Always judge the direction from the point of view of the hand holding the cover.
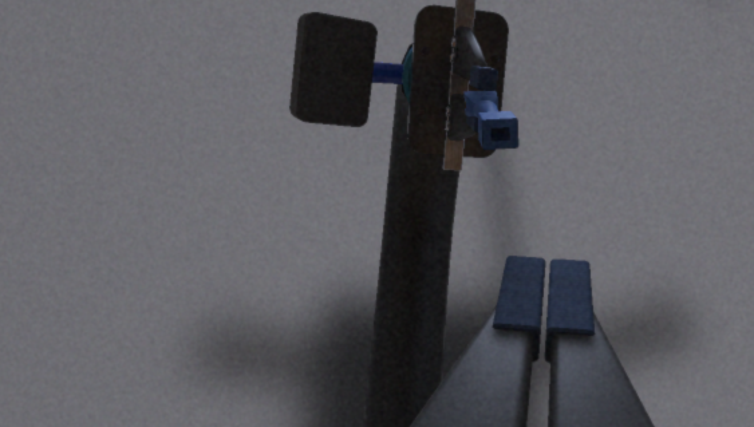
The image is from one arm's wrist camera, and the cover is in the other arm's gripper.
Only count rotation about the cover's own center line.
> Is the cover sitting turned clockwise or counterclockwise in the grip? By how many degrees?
8 deg clockwise
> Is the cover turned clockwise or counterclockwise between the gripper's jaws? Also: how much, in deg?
8 deg clockwise
